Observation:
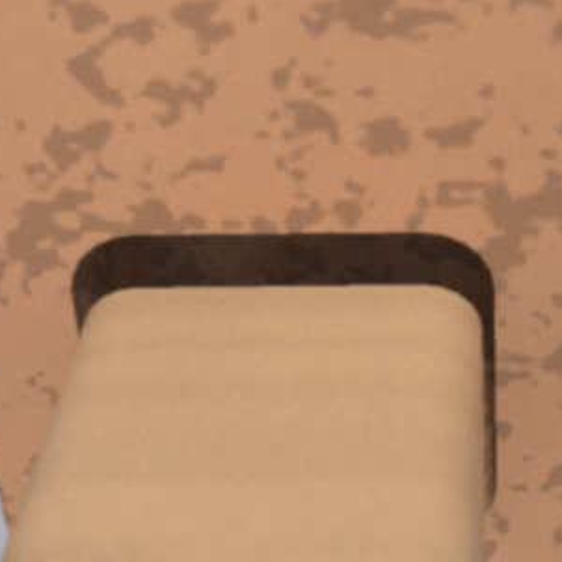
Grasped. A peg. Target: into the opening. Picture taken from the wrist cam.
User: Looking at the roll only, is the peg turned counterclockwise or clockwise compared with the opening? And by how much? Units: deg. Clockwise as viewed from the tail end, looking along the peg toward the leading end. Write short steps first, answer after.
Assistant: Across its leading end, its midline runs from (101, 437) to (483, 432)
Matched to the opening, that would run from (101, 437) to (483, 432)
So it's rolled about 0°
Final answer: 0°
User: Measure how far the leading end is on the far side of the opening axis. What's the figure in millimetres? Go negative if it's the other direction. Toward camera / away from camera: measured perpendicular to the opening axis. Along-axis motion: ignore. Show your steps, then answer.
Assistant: Leading end at (293, 435), opening at (293, 394)
Gap along the axis ≈ 1.6 mm
Pushed straight in, it lands at (296, 416)
Its miss has a component of 21.4 px farther from the camera
Scale that way ≈ 11.44 px/mm
Offset = 21.4 / 11.44 = 1.9 mm
Final answer: 1.9
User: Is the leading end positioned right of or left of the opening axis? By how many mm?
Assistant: 0.5 mm right
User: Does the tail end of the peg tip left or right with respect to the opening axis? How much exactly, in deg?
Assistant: 0°
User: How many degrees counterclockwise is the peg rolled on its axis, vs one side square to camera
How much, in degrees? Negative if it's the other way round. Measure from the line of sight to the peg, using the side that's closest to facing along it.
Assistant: 11
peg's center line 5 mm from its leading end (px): (283, 496)
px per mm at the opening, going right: 15.5
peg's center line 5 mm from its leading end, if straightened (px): (283, 496)
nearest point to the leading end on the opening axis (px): (289, 412)
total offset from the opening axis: 1.9 mm
